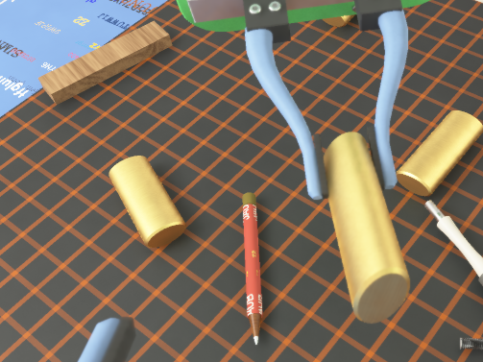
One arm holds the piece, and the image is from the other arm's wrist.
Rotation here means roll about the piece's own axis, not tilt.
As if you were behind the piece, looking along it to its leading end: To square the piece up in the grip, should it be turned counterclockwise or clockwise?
clockwise
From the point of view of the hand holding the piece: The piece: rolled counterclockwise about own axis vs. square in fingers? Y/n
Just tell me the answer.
yes
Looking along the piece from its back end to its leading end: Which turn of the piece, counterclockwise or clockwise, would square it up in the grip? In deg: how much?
20° clockwise
